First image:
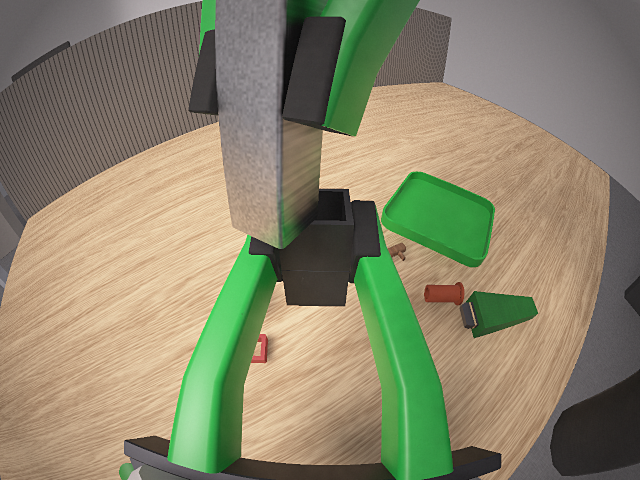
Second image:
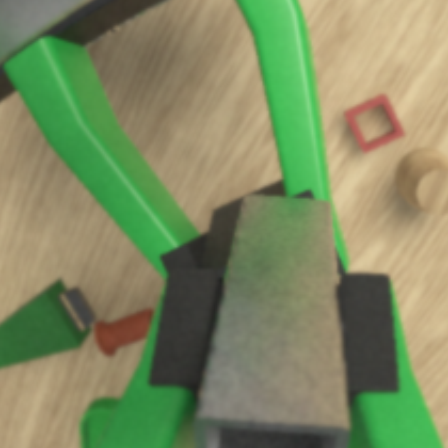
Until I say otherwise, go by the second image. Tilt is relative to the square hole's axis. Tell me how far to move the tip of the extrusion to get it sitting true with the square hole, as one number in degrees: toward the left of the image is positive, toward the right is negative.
3°
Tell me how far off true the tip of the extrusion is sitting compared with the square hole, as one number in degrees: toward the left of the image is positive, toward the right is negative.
-3°
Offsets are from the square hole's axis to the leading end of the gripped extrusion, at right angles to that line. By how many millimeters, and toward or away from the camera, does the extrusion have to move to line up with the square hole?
19.0 mm away from the camera.
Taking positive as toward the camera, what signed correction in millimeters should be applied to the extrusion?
-19.0 mm
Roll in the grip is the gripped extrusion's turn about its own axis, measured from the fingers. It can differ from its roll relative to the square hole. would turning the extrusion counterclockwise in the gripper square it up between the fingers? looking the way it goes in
yes
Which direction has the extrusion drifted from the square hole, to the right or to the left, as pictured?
It has drifted to the right.
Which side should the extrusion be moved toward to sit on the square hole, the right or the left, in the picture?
left
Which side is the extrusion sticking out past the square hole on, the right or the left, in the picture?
right
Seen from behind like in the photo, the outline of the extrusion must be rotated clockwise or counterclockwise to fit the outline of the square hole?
counterclockwise
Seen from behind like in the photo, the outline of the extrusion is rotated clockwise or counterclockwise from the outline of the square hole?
clockwise
